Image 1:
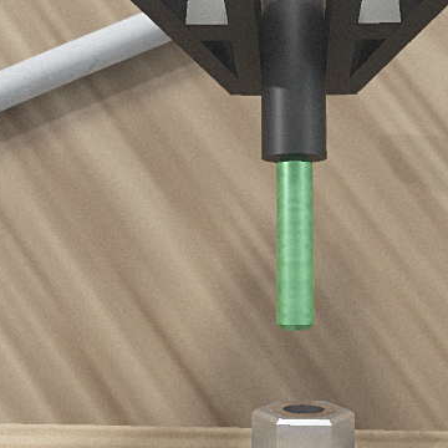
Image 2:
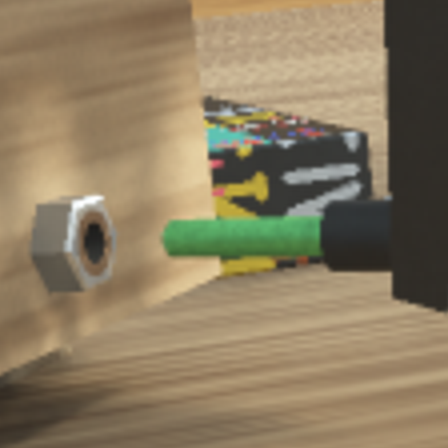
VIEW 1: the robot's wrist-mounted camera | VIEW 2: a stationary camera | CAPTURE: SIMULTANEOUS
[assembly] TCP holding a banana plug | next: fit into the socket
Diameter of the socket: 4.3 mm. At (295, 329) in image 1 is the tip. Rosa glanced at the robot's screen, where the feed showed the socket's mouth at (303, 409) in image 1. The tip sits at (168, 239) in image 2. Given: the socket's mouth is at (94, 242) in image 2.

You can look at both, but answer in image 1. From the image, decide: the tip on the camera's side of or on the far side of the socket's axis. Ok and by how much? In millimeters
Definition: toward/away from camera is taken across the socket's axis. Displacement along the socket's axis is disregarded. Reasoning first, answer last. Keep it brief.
Image 1: tip at (295, 329), socket at (303, 409)
Image 2: tip at (168, 239), socket at (94, 242)
Let g be the gap along the axis, d the offset away from image 1's camera, and s the offset to the right in image 1
s ≈ -0.9 mm
In image 1 it looks 7.8 mm out along the axis: 0.98 g + 0.21 d = 7.8
In image 2 it looks -0.1 mm across the axis (down is positive): 0.99 d + 0.16 s = -0.1
Solving: g = 7.9 mm, d = 0.0 mm
Answer: 0.0 mm
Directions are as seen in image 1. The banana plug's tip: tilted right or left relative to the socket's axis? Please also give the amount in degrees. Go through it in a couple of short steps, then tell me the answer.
Tip at (295, 329)
30 mm back along its center line: (293, 53)
If it were straight, that would be at (299, 51)
The difference has a component of 5.8 px left
At about 8.94 px/mm, that's 5.8 / 8.94 = 0.6 mm
Its rear end leans asin(0.6 / 30) = 1° that way, so its tip points right
Answer: 1° right
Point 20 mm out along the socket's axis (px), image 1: (305, 213)
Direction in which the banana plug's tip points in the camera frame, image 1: [0.01, 0.98, -0.17]
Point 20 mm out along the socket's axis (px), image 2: (273, 237)
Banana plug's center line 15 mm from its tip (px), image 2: (305, 236)
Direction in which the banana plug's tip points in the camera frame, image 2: [-0.96, 0.01, 0.29]
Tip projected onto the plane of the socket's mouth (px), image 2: (98, 241)
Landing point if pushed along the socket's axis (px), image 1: (294, 409)
